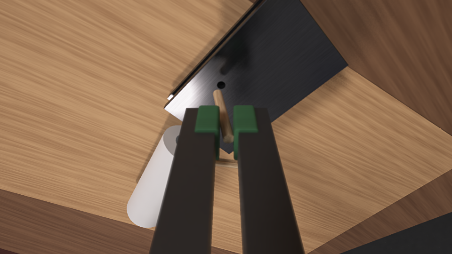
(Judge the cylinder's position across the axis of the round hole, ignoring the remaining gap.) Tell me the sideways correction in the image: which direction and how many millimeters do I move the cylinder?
Right, 2 mm
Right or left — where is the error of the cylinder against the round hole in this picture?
Left
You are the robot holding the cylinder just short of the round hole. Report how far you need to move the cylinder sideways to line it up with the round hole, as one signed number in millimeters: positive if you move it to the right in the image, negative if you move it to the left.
+2 mm
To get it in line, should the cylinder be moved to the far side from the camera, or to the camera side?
To the far side from the camera, 1 mm.
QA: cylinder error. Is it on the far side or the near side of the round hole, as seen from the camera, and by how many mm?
Near side, 1 mm
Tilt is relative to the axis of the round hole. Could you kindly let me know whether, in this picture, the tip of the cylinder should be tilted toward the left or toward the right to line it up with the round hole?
The tip should be tilted toward the right.
